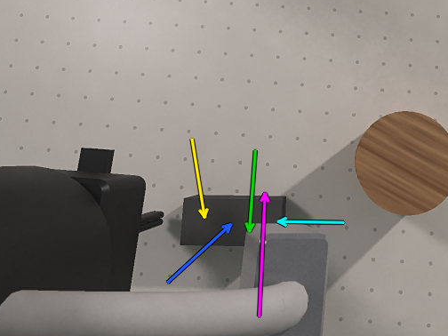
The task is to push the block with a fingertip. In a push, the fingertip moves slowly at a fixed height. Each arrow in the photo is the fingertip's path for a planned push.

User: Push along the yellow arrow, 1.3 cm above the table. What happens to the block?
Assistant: It slides, and turns counterclockwise by about 25° (seen from above).
